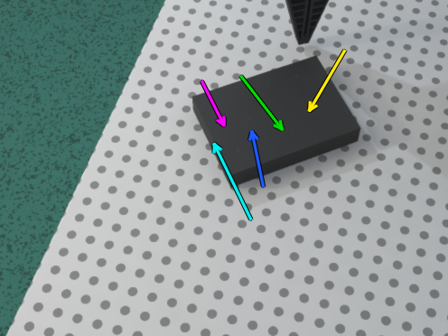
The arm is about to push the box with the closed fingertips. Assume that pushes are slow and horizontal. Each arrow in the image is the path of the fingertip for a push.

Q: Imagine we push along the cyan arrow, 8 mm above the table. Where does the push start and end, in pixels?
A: From [250, 219] to [214, 144]

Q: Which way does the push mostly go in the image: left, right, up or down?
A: up

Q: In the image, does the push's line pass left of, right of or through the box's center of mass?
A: Left of it

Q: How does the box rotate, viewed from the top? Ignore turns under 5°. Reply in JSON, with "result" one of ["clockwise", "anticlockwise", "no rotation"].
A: {"result": "clockwise"}
